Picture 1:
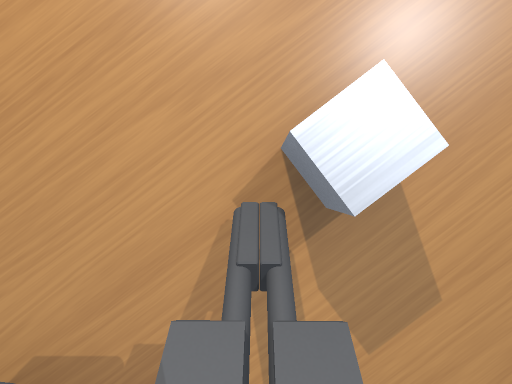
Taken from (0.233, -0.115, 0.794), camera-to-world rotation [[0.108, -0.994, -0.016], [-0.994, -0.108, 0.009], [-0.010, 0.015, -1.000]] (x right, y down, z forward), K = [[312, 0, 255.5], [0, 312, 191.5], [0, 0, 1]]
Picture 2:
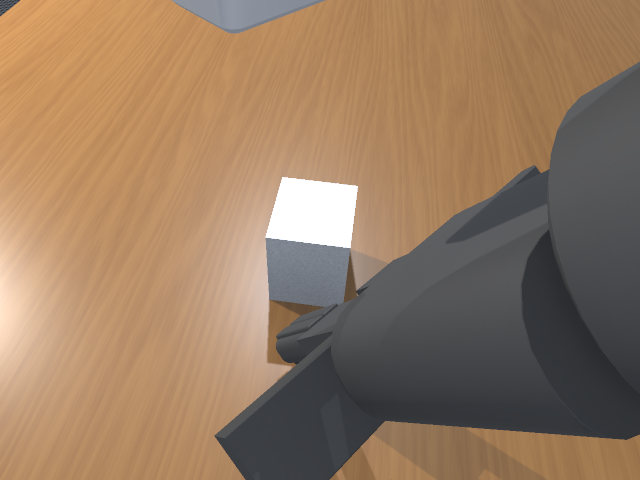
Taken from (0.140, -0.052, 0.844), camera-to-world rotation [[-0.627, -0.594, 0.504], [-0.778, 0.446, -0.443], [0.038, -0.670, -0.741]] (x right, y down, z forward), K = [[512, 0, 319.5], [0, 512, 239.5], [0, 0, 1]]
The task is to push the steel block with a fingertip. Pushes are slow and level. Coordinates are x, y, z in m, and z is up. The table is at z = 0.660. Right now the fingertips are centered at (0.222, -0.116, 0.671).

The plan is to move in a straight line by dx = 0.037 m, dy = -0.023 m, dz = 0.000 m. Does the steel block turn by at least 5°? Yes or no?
Yes

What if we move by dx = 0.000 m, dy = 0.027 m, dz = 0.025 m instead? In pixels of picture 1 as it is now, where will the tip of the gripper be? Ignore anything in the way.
(173, 213)
